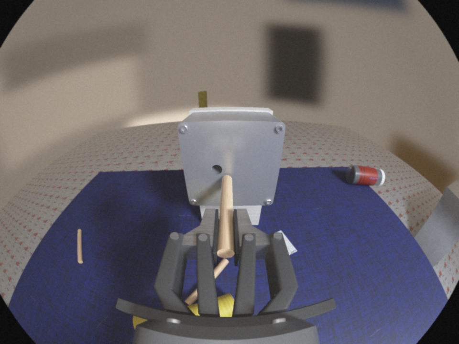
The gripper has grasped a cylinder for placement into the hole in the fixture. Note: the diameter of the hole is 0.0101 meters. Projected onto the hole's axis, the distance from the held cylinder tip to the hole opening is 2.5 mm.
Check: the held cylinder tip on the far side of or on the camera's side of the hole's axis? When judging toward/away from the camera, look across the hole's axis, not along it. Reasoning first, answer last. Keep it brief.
Tip at [226, 179], hole at [216, 169]
Gap along the axis ≈ 2.5 mm
Pushed straight in, it lands at [227, 178]
Its miss has a component of 7.7 px away from the camera
Scale that way ≈ 0.92 px/mm
Offset = 7.7 / 0.92 = 8.4 mm
Final answer: far side
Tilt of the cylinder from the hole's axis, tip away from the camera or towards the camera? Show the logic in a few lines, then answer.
If it were straight, the cylinder would be seen about 33° from end-on
It's seen about 30° from end-on
Its back end leans 33 - 30 = 3° towards the camera, so its tip points away from the camera
Final answer: away
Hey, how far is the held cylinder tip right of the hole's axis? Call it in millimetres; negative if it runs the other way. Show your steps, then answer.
Tip at [226, 179], hole at [216, 169]
Gap along the axis ≈ 2.5 mm
Pushed straight in, it lands at [227, 178]
Its miss has a component of 10.9 px right
Scale that way ≈ 1.08 px/mm
Offset = 10.9 / 1.08 = 10.1 mm
Final answer: 10.1
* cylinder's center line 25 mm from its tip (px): [226, 195]
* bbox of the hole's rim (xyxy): [211, 164, 222, 174]
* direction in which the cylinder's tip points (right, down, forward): [0.01, -0.45, 0.89]
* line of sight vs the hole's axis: 30°
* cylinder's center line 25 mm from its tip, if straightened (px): [226, 196]
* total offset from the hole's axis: 13.1 mm
